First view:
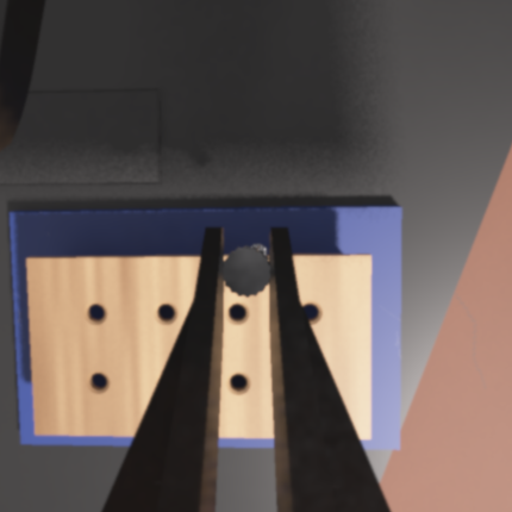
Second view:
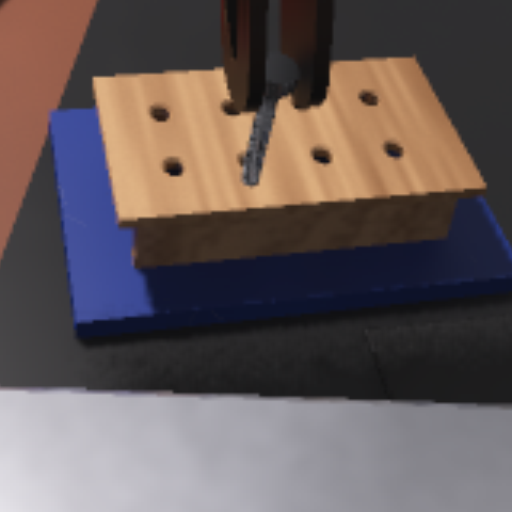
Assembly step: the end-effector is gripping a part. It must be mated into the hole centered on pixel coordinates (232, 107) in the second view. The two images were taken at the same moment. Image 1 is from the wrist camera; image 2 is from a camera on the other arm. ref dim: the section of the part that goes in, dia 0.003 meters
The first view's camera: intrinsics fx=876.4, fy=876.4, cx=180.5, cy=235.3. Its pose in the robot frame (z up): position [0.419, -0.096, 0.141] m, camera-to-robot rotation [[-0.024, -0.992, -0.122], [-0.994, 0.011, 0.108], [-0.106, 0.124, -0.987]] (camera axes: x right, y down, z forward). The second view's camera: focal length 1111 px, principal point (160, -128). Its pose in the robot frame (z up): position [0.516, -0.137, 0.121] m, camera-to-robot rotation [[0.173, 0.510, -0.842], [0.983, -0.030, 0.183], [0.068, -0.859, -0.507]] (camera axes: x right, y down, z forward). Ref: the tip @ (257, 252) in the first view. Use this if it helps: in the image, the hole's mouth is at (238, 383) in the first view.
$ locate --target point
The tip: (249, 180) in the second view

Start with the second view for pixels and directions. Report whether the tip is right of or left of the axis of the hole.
right

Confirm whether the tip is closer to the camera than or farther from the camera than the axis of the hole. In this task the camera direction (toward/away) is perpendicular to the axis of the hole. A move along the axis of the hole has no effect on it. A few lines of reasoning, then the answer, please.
The second view: tip at (249, 180), hole at (232, 107)
The first view: tip at (257, 252), hole at (238, 383)
Let g be the gap along the axis, d the offset away from the second view's camera, and s the offset to the right in the second view
s ≈ 4.6 mm
In the second view it looks -10.6 mm out along the axis: 0.74 g + 0.67 d - 0.01 s = -10.6
In the first view it looks -22.1 mm out along the axis: 0.29 g + 0.94 d - 0.18 s = -22.1
Solving: g = 8.6 mm, d = -25.3 mm
Answer: closer

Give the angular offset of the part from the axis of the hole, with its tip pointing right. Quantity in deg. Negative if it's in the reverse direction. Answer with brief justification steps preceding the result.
Tip at (249, 180)
20 mm back along its center line: (272, 83)
If it were straight, that would be at (264, 81)
The difference has a component of 7.5 px right
At about 6.89 px/mm, that's 7.5 / 6.89 = 1.1 mm
Its back end leans asin(1.1 / 20) = 3° that way, so its tip points left
Answer: -3
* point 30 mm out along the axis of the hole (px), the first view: (230, 441)
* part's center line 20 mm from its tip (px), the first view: (247, 269)
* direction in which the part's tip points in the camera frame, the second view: [-0.12, 0.85, 0.51]
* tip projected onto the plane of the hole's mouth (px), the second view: (244, 218)
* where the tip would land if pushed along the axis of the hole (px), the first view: (258, 245)

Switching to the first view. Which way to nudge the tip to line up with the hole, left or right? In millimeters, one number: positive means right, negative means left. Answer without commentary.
-3.4

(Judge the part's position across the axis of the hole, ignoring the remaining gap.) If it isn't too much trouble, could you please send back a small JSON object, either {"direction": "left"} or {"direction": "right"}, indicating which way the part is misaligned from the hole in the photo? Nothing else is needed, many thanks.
{"direction": "right"}
